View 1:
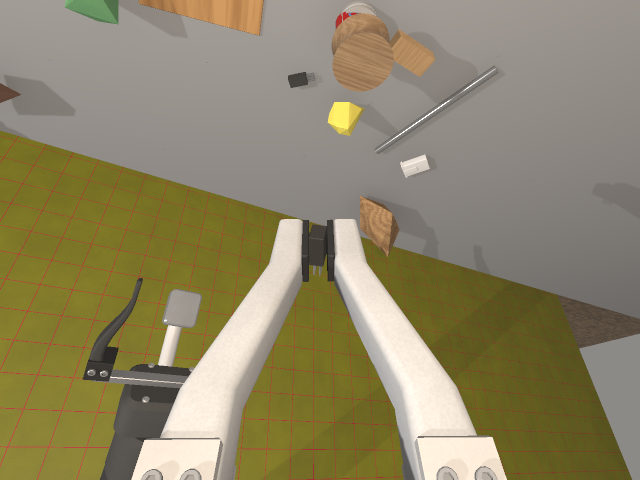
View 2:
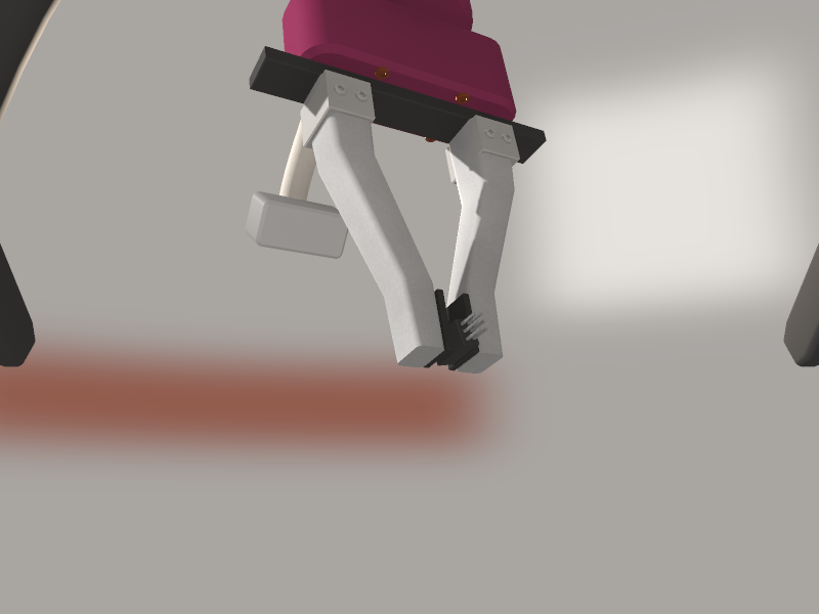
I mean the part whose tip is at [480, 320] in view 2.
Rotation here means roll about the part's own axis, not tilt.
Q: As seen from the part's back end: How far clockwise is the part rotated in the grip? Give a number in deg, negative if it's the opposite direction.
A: +10
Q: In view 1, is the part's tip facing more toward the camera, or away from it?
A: Away
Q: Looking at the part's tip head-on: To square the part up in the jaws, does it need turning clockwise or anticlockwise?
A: Clockwise
